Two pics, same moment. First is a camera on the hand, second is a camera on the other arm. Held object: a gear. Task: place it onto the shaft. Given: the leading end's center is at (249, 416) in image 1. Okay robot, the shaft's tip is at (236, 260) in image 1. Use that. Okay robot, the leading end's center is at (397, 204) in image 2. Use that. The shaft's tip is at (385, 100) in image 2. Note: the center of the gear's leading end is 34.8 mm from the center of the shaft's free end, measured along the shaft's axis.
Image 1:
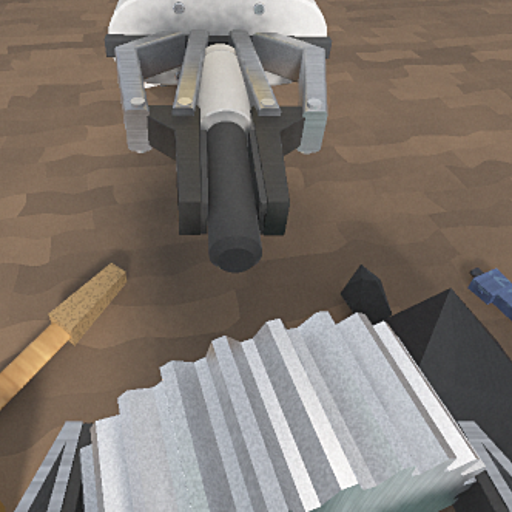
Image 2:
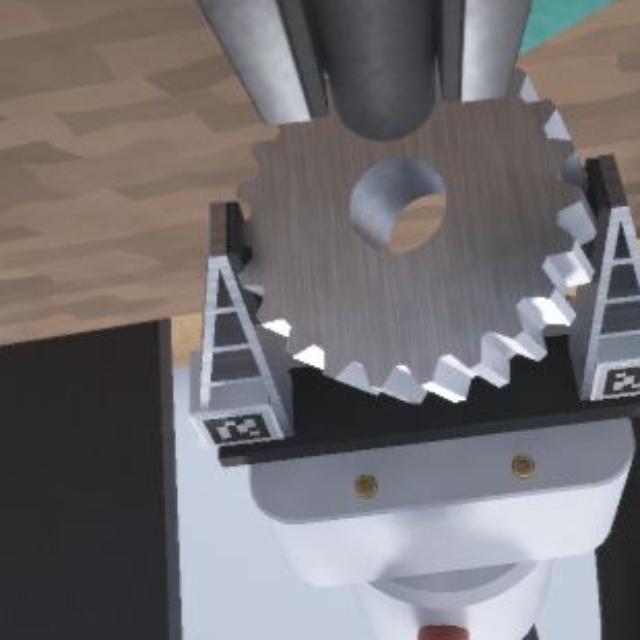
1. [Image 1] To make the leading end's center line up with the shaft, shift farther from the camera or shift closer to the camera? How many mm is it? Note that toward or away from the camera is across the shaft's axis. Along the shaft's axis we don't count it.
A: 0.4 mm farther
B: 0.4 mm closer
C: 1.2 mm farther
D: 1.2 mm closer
C

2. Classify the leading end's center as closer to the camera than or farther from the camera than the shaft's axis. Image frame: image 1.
closer
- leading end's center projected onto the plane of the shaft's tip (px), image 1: (236, 257)
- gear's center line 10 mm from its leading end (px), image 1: (272, 481)

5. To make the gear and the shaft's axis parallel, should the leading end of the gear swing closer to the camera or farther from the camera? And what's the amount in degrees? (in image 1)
2° farther

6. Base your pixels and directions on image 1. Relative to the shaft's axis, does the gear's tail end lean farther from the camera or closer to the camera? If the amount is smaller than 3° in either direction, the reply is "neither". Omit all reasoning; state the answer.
neither
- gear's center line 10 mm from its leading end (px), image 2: (416, 222)
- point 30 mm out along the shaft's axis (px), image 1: (247, 391)

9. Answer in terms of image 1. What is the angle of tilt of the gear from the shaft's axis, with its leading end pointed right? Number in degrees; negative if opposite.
-16

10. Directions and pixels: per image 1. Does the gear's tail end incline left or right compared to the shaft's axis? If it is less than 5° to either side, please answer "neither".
right
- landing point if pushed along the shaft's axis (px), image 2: (385, 108)

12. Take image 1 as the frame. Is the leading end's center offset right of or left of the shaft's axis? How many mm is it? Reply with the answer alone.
0.1 mm right
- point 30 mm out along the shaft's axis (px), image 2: (395, 186)

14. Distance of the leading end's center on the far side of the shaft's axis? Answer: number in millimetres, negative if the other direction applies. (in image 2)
-1.2

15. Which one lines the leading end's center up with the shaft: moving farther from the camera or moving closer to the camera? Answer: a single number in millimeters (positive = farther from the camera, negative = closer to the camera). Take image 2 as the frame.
+1.2
